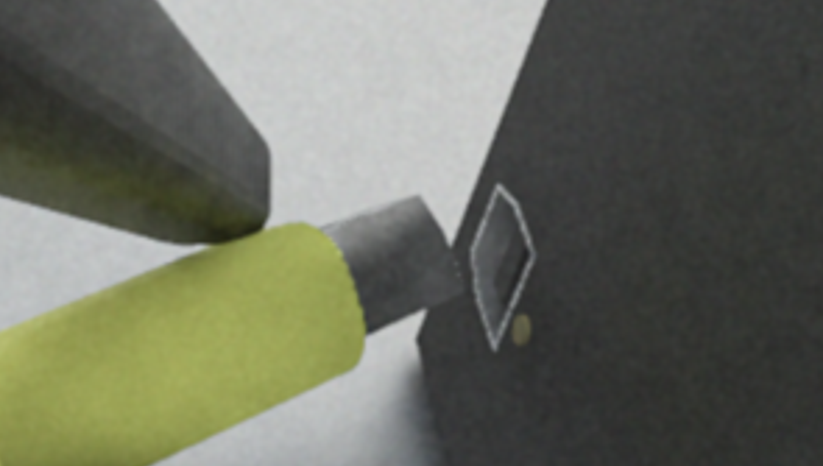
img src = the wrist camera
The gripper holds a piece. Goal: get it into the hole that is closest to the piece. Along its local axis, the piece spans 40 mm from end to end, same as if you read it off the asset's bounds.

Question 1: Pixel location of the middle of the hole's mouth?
[499, 260]

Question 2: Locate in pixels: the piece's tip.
[412, 249]

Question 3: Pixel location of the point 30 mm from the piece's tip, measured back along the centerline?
[82, 394]

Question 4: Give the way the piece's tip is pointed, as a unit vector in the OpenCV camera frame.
[0.72, -0.37, 0.59]

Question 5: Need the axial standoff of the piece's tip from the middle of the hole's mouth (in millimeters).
5 mm

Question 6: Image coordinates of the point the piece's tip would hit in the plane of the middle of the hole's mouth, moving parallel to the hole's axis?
[475, 251]

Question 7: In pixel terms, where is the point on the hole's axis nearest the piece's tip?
[434, 257]

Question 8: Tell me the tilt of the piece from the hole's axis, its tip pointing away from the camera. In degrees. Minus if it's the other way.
25.1

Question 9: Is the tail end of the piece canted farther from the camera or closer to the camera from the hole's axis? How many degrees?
closer, 25.1 degrees

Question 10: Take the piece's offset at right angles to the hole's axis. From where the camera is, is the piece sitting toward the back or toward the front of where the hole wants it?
back

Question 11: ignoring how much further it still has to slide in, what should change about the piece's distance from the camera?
make it closer

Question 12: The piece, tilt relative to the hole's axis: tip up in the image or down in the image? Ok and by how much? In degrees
up, 19.1 degrees

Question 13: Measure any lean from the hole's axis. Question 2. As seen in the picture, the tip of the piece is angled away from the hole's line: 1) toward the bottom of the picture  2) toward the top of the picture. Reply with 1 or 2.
2

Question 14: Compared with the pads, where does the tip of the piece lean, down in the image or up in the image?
up

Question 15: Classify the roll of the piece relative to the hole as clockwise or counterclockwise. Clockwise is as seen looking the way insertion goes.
clockwise
